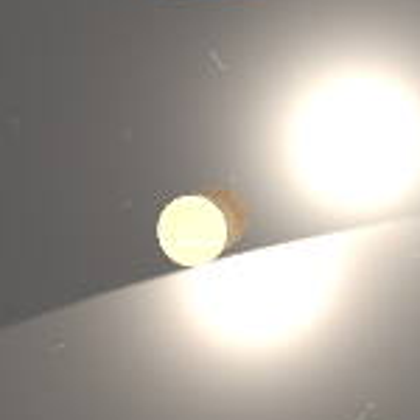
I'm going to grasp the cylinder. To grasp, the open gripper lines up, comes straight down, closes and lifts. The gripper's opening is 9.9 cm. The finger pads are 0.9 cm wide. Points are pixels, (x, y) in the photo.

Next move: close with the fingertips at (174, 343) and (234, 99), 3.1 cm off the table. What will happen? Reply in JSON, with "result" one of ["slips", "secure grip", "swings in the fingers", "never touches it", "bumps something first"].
{"result": "secure grip"}
